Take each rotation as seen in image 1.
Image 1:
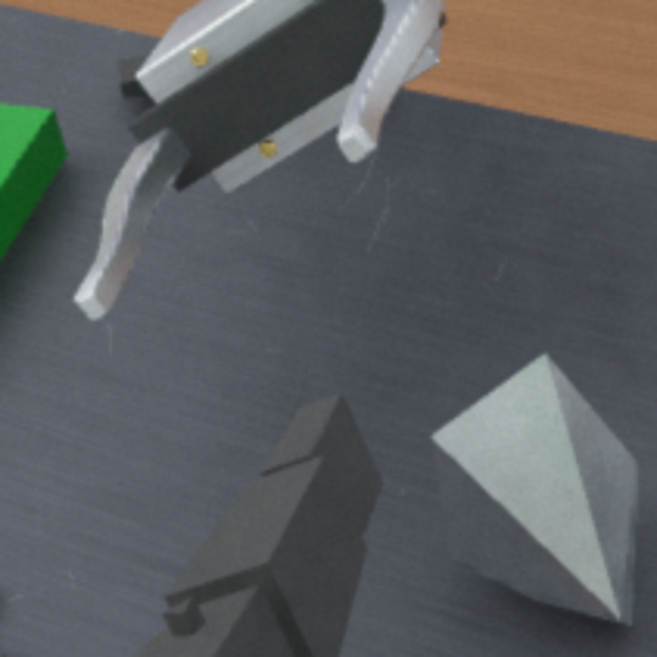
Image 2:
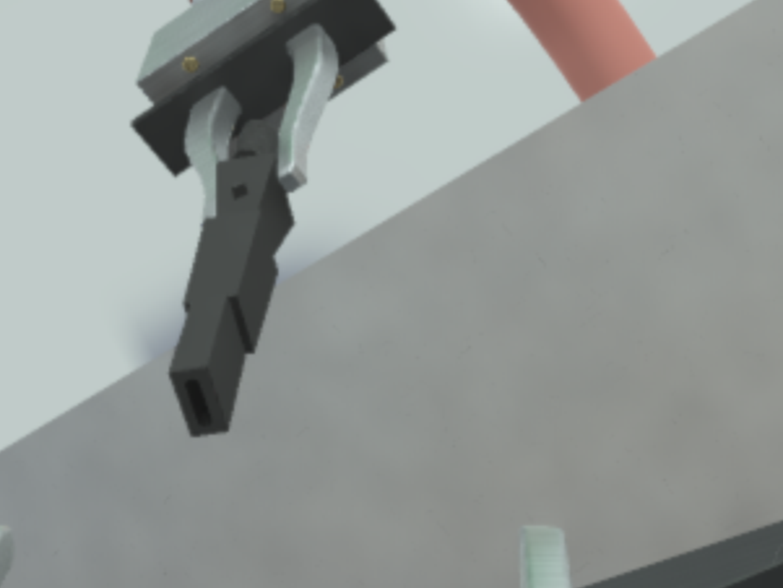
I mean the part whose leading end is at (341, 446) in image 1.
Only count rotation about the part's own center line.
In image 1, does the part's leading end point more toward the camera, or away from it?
away
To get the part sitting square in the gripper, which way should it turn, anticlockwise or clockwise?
clockwise
